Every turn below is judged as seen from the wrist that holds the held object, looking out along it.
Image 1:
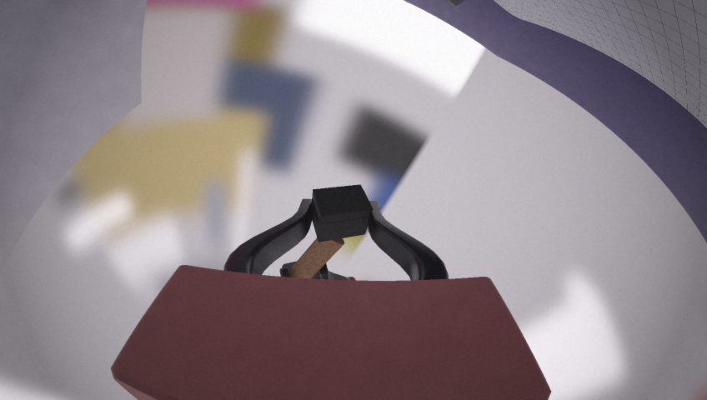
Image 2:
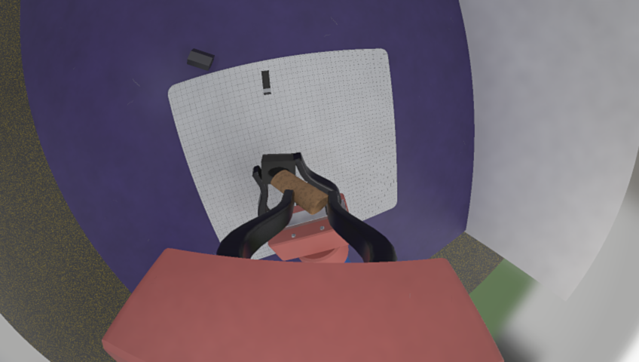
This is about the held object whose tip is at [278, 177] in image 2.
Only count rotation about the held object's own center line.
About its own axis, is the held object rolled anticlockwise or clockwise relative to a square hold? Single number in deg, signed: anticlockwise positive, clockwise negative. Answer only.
+27

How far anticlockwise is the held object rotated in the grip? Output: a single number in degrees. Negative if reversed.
+27
